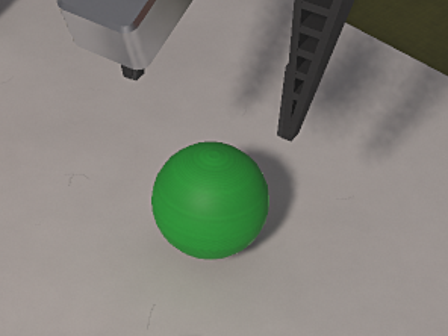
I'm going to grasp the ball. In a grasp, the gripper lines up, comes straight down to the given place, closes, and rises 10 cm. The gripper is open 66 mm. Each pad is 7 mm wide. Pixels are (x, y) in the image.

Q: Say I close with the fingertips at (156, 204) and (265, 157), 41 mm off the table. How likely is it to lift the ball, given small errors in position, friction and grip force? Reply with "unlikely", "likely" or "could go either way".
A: could go either way
